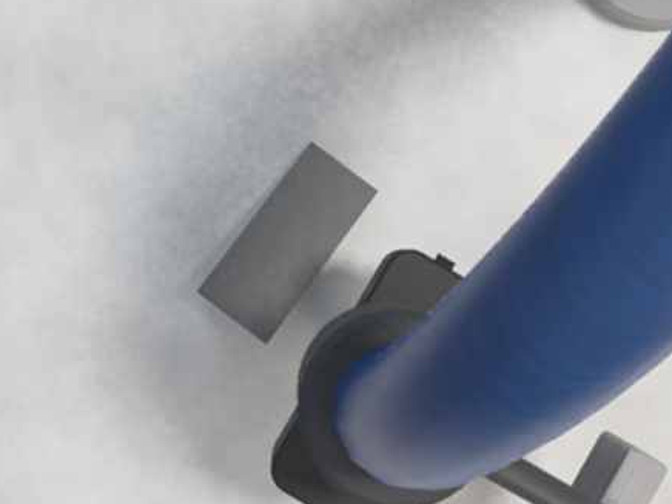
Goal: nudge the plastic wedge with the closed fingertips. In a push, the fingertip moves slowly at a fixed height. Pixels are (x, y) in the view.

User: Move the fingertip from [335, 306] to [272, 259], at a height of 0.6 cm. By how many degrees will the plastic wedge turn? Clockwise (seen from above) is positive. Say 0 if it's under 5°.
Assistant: 0
